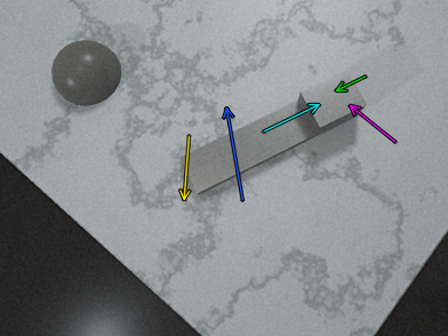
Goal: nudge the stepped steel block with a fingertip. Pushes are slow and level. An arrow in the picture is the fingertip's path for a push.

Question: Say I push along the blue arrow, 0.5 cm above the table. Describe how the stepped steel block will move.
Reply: It slides, and turns clockwise by about 40° (seen from above).
